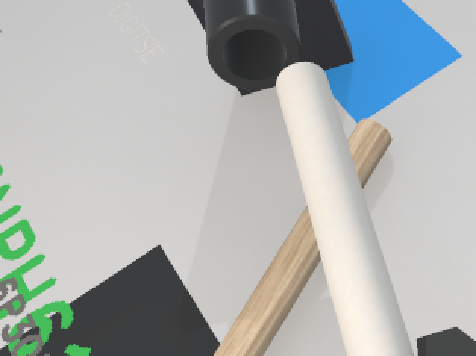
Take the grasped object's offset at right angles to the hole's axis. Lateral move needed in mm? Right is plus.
-6 mm

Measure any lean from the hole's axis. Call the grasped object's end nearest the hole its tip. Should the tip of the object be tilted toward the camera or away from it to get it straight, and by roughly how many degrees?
Toward the camera, 2°

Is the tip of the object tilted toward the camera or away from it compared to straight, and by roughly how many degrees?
Away from the camera, 2°

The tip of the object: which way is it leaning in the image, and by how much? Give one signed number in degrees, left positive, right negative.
5°

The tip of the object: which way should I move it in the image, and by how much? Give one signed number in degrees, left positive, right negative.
-5°

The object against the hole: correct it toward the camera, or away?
toward the camera

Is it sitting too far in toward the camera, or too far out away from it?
Too far out away from it
